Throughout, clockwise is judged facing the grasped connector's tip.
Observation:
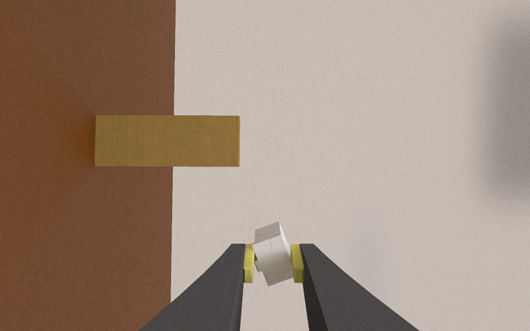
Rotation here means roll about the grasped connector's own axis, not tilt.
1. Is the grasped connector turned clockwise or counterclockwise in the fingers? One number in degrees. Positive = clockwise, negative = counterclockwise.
20
